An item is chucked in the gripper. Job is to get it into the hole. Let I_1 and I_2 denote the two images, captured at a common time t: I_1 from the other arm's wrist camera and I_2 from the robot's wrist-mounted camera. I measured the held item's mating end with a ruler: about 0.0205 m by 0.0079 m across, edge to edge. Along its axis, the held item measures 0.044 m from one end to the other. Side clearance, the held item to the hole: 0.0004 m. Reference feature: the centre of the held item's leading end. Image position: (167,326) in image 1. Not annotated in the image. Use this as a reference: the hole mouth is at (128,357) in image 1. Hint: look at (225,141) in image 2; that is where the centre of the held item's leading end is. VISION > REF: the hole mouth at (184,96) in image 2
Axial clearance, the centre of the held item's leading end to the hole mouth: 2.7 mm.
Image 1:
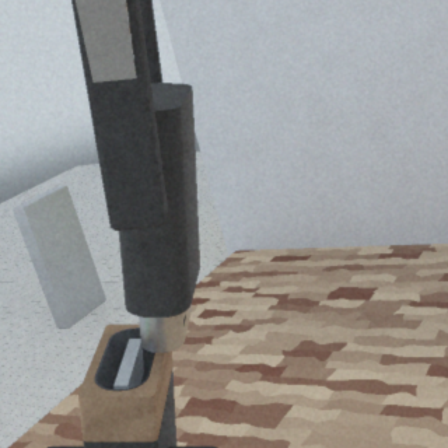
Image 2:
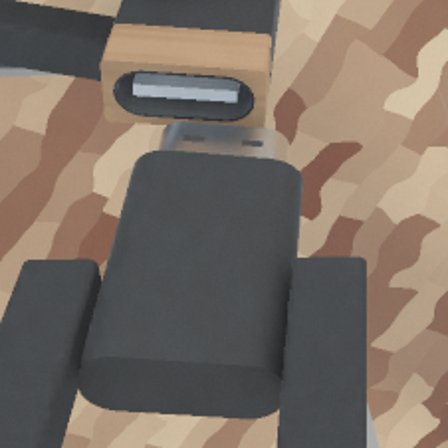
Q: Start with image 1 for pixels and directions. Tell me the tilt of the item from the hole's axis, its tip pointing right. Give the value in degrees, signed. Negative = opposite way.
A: 0

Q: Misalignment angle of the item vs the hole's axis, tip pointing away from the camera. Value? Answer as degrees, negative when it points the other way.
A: 0

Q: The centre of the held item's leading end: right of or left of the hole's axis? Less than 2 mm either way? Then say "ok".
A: Right

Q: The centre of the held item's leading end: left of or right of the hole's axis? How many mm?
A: Right, 8 mm

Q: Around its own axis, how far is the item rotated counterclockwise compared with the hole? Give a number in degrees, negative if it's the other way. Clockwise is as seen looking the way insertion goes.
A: -1

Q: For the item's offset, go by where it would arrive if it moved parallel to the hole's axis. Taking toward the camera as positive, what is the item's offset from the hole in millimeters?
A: -6 mm

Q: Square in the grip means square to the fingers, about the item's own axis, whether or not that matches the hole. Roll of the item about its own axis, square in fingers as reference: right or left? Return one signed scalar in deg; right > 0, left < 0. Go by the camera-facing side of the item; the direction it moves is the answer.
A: -7
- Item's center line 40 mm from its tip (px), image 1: (154,118)
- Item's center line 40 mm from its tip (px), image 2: (186,361)
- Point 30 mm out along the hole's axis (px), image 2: (149,247)
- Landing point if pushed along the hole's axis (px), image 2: (227,129)
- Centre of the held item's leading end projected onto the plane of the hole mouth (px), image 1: (168,338)
